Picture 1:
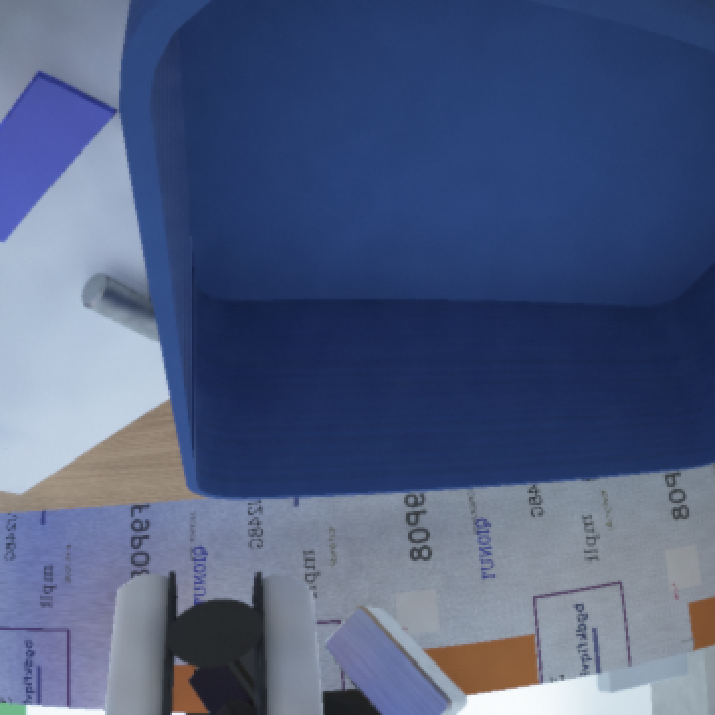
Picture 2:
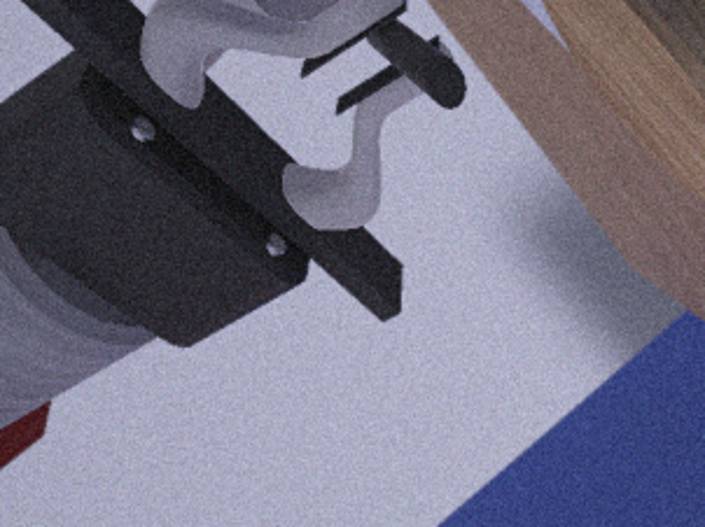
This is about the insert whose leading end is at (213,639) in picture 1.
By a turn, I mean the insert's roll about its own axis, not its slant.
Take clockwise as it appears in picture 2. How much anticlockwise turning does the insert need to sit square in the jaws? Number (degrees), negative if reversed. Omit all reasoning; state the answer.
16
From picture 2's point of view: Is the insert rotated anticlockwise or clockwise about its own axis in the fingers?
Clockwise
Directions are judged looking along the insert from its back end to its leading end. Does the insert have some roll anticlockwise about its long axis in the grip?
Yes
